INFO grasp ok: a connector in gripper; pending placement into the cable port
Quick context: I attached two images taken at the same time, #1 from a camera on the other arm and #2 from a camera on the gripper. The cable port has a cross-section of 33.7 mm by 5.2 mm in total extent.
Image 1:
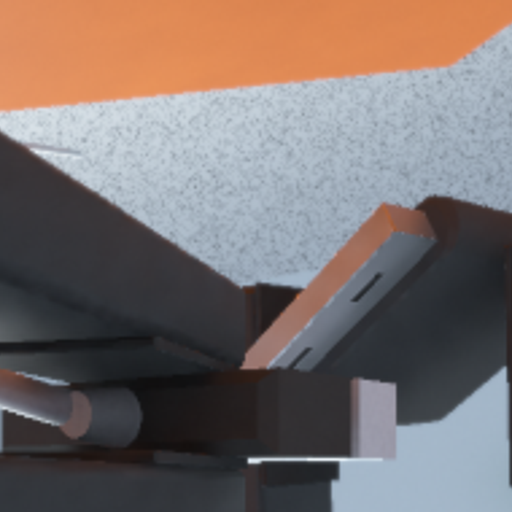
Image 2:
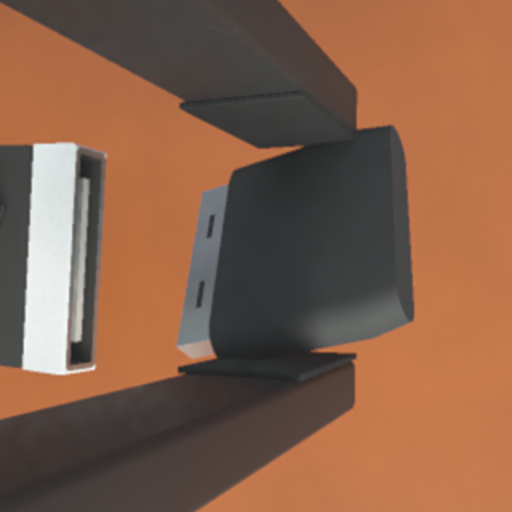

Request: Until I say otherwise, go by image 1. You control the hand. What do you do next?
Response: Swing the connector's rear end 16° away from the viewer, pivoting on its leading end. Twist it 31° anticlockwise, as seen from its rear end. Move the connector 14.9 mm toward the bottom of the picture and 3.5 mm toward the viewer. Then slide it straight in.
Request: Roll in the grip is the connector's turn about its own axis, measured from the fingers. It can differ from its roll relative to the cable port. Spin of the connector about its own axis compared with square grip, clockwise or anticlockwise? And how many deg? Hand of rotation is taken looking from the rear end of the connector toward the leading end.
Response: clockwise, 31°
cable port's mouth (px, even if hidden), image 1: (256, 427)
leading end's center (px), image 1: (304, 307)
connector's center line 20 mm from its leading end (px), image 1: (415, 324)
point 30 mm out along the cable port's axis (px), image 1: (381, 436)
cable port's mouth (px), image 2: (86, 260)
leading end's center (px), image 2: (196, 270)
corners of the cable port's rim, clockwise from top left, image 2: (80, 153), (102, 159), (91, 362), (69, 365)
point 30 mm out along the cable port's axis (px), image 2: (251, 270)
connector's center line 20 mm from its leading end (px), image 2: (297, 243)
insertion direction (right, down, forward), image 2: [-0.92, -0.06, 0.38]
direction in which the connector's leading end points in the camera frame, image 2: [-0.90, 0.21, 0.39]
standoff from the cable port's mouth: 11.4 mm
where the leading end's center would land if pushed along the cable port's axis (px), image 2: (143, 267)
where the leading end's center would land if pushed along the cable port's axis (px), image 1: (251, 295)
